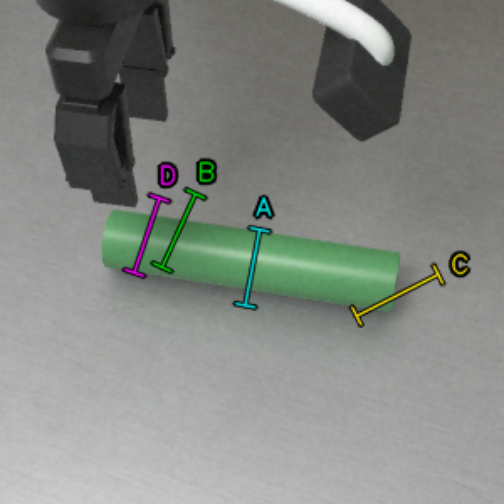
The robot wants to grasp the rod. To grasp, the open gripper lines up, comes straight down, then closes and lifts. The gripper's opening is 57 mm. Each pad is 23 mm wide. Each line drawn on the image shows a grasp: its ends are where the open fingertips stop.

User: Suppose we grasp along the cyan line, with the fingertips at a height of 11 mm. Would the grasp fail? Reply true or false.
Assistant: false
